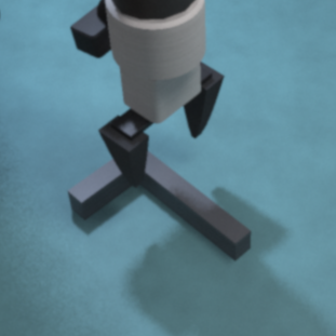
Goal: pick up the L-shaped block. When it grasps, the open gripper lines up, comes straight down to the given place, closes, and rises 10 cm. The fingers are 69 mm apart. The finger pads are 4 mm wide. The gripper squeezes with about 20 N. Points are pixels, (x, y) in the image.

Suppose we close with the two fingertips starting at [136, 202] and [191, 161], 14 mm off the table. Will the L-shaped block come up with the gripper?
Yes.
